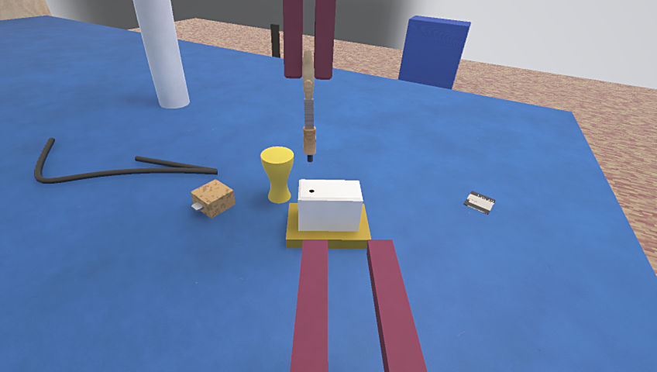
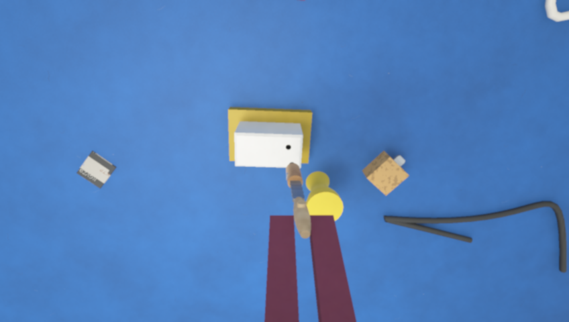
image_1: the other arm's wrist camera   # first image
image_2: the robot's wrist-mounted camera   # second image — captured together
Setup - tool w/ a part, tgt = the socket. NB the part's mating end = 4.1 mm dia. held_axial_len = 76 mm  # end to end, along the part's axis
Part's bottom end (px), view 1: x=310, y=161
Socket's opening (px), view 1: x=311, y=191
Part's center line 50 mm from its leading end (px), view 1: x=308, y=94
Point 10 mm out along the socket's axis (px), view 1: x=311, y=180
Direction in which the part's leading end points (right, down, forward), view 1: [-0.02, 0.81, 0.59]
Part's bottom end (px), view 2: x=291, y=164
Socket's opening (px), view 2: x=288, y=147
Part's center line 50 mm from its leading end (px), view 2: x=299, y=203
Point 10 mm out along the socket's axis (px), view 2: x=288, y=151
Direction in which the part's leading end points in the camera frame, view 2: [-0.05, -0.37, 0.93]
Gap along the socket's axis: 25.4 mm
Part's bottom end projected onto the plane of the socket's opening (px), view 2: x=290, y=151
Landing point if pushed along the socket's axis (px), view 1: x=309, y=188
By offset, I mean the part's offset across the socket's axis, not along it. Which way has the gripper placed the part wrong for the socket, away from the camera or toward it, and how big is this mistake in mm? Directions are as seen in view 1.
Away from the camera, 3.2 mm.
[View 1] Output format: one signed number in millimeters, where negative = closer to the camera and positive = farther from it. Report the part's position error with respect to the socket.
3.2
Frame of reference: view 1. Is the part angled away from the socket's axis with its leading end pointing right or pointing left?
Right
